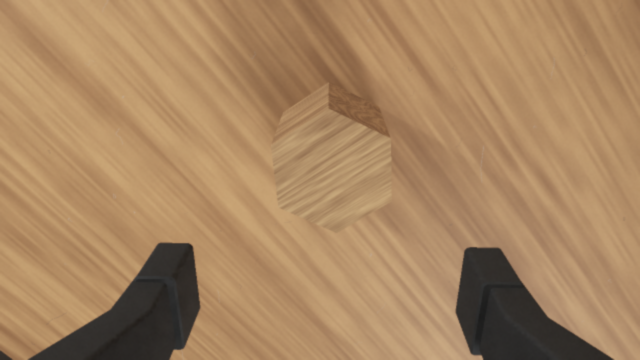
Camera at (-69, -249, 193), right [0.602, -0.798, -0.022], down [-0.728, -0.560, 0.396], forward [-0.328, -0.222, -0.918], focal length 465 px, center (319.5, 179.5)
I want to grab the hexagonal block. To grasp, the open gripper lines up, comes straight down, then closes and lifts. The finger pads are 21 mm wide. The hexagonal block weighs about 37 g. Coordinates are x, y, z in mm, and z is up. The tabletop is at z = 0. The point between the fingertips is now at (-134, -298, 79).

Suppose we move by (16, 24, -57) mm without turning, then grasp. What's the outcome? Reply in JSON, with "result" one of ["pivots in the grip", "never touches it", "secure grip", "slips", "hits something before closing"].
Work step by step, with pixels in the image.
Open fingertips: (204, 129) and (404, 131)
Their height above the table: 22 mm
Way in: clear.
The fingers overlap it by 21 mm from their tips.
Width at the pads: 41 mm
Once gripped, the pads press on it head-on.
Weight: about 37 g
Center of mass: (332, 153), 10 mm horizontally from the middle of where it's gripped
The pads can hold that.
Answer: {"result": "secure grip"}

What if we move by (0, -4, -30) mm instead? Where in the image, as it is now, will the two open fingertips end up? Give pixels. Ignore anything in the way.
(230, 234) and (447, 237)

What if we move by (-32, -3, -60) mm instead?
(202, 248) and (378, 251)

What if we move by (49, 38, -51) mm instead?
(216, 39) and (441, 40)

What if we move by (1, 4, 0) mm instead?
(186, 267) and (450, 271)

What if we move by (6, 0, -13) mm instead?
(217, 241) and (461, 245)

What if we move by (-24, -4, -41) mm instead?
(202, 262) and (397, 265)

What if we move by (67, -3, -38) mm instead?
(342, 76) and (581, 78)
